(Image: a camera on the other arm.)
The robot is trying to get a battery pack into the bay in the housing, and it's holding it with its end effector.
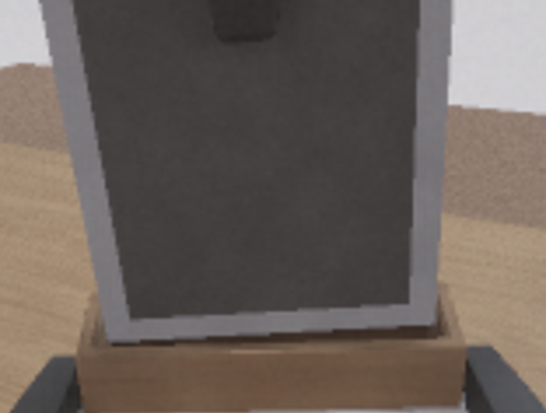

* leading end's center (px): (269, 317)
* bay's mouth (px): (267, 316)
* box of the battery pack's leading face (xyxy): [108, 293, 435, 342]
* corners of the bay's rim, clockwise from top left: (104, 299), (432, 289), (446, 335), (94, 344)
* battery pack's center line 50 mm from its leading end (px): (250, 67)
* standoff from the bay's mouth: 2.1 mm
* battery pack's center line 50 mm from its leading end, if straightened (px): (261, 65)
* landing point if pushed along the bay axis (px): (269, 326)

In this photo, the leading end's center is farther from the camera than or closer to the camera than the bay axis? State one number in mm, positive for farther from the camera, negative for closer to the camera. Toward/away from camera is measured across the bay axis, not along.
-3.2

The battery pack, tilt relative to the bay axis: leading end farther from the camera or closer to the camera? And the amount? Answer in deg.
farther, 1 degree
